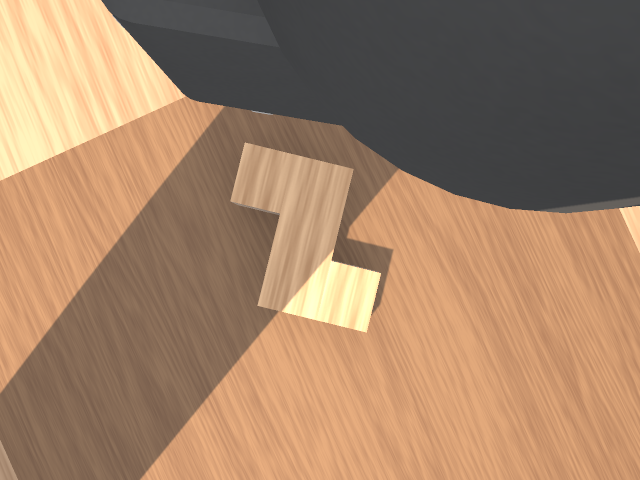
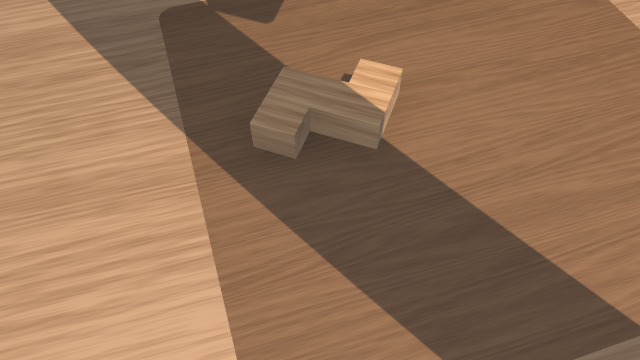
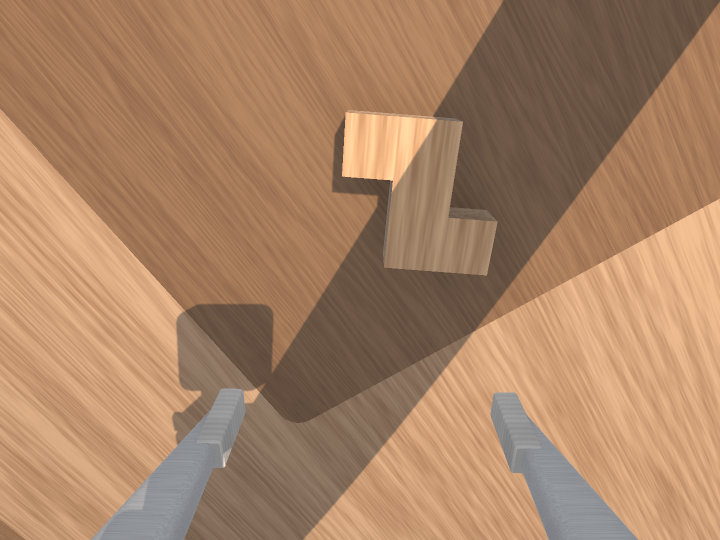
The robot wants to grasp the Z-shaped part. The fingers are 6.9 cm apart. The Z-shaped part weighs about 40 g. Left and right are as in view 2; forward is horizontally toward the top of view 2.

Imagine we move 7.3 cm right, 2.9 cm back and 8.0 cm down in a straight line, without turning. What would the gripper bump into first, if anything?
Nothing
